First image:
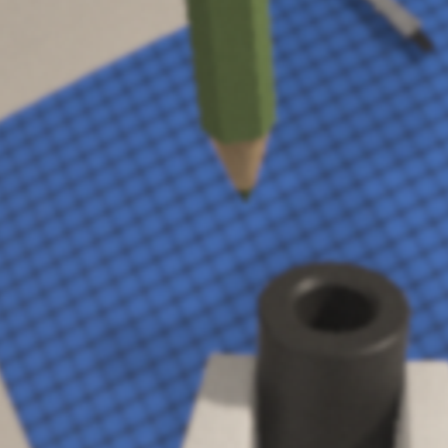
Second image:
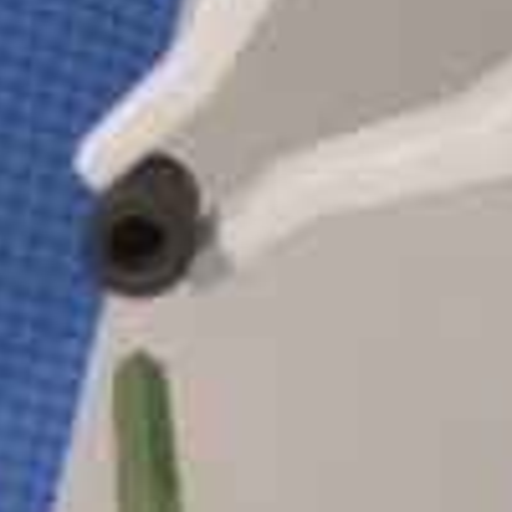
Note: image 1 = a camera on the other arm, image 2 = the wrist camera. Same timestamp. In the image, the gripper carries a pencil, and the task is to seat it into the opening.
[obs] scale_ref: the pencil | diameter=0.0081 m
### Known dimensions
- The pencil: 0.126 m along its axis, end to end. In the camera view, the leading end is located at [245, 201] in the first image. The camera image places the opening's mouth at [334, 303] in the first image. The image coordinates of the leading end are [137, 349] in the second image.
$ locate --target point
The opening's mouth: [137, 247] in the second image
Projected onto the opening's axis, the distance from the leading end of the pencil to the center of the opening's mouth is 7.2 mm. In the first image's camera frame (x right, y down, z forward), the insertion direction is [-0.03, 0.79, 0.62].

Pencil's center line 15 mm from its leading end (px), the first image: [234, 80]
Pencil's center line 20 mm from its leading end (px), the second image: [141, 410]
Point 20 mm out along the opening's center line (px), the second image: [126, 297]
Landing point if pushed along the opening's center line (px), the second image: [140, 330]
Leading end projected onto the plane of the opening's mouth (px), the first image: [246, 255]
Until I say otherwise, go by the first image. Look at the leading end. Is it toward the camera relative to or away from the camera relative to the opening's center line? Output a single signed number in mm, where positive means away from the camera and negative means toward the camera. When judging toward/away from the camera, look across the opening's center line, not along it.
9
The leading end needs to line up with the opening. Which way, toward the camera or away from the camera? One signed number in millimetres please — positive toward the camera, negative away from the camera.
9
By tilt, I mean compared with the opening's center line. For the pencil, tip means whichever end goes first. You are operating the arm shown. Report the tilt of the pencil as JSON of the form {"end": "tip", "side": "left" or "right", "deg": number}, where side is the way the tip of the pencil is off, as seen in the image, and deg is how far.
{"end": "tip", "side": "right", "deg": 4}
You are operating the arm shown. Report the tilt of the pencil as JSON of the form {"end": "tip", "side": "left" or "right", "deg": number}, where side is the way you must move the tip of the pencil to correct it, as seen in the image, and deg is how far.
{"end": "tip", "side": "left", "deg": 4}
